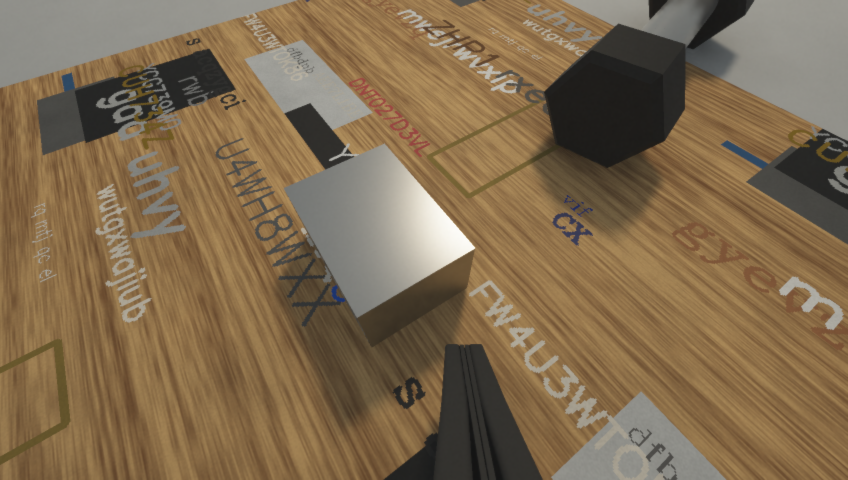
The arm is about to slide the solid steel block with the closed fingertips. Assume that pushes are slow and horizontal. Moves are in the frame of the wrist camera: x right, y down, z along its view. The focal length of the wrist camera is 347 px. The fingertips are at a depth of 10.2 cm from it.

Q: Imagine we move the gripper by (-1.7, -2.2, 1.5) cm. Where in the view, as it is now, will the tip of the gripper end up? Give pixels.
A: (408, 280)

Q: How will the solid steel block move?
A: It slides along with almost no turn.

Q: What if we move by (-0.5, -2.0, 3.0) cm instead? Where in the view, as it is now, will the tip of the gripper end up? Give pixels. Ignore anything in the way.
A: (441, 281)
